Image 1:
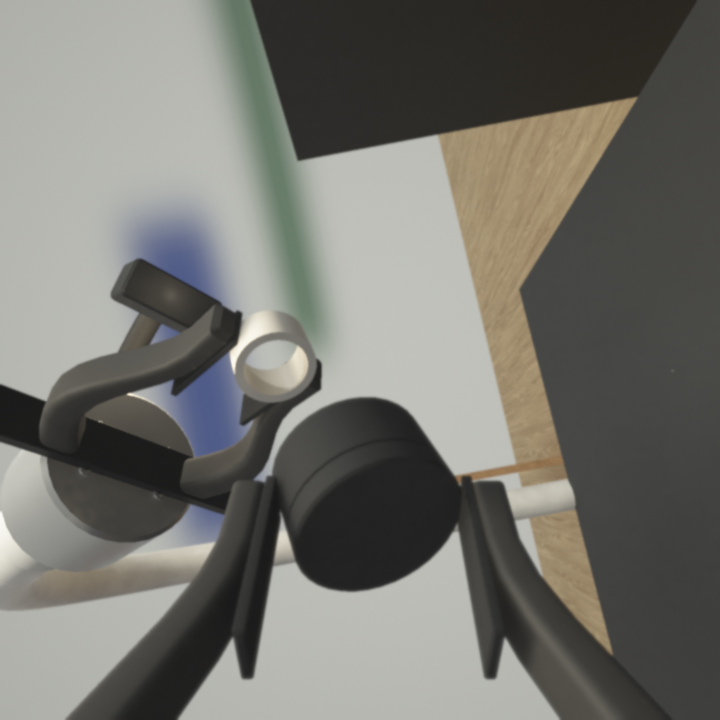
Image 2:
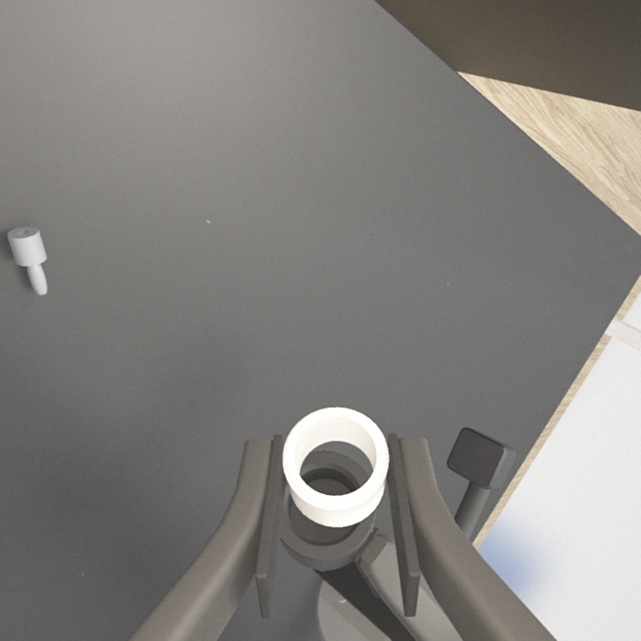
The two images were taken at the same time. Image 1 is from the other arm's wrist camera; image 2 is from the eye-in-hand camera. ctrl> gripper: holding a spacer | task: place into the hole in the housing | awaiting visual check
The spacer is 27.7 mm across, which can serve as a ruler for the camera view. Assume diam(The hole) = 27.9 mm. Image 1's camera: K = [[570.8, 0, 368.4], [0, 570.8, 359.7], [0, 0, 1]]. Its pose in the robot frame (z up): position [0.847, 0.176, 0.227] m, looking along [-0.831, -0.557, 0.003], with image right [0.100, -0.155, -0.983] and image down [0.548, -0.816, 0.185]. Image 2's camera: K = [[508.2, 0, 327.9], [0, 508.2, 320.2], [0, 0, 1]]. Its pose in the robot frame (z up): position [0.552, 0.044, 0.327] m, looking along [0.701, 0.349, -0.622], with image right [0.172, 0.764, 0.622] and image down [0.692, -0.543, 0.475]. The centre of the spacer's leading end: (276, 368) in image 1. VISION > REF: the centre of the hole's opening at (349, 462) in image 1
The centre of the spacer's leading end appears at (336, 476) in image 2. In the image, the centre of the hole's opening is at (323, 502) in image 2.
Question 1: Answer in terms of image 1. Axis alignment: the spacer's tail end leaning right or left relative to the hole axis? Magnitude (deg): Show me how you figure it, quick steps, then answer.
Leading end at (276, 368)
10 mm back along its center line: (271, 353)
If it were straight, that would be at (270, 354)
The difference has a component of 1.0 px right
At about 2.89 px/mm, that's 1.0 / 2.89 = 0.3 mm
Its tail end leans asin(0.3 / 10) = 2° that way, so its leading end points left
=> right, 2°
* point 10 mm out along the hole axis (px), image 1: (338, 439)
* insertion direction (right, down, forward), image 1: [0.33, 0.49, -0.81]
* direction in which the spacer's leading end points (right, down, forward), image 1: [0.30, 0.51, -0.81]
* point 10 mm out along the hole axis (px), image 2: (322, 495)
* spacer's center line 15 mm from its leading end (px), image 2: (335, 457)
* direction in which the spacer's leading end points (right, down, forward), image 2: [0.03, 0.58, 0.81]
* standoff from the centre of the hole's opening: 54.6 mm
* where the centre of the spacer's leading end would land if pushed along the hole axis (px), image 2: (337, 520)
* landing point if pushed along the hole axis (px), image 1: (319, 473)
